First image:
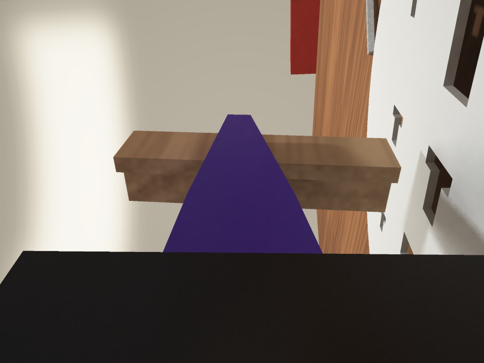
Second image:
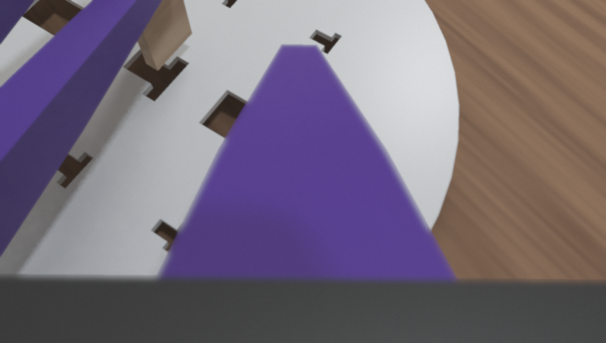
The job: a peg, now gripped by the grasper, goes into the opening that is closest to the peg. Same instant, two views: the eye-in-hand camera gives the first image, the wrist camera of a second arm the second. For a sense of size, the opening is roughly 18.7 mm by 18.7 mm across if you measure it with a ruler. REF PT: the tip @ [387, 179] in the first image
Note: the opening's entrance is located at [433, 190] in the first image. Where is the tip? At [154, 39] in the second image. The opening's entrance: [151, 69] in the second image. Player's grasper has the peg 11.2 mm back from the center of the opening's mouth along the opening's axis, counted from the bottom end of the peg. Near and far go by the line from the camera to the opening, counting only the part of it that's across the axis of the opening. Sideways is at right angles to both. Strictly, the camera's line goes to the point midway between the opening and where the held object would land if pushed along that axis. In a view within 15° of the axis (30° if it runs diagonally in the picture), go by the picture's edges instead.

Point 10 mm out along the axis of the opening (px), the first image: [395, 190]
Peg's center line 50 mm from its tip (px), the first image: [217, 172]
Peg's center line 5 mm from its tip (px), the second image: [150, 29]
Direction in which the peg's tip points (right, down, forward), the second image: [-0.01, 0.41, 0.91]
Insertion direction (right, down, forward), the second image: [0.04, 0.44, 0.90]
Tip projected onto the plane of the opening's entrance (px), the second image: [162, 59]
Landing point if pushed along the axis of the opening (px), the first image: [427, 178]
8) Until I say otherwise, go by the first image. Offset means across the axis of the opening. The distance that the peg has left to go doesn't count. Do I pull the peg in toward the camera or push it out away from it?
Pull it in toward the camera, 4 mm.
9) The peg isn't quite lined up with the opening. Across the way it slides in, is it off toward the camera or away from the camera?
away
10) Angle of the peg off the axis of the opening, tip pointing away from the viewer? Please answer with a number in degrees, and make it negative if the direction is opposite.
2
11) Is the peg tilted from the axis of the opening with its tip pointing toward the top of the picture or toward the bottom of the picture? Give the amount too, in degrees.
Down, 3 deg
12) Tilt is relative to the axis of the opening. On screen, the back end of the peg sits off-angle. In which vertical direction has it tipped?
Up
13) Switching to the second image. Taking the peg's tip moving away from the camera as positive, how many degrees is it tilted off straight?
3°
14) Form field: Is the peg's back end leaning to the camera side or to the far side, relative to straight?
The back end leans 3° to the camera side.
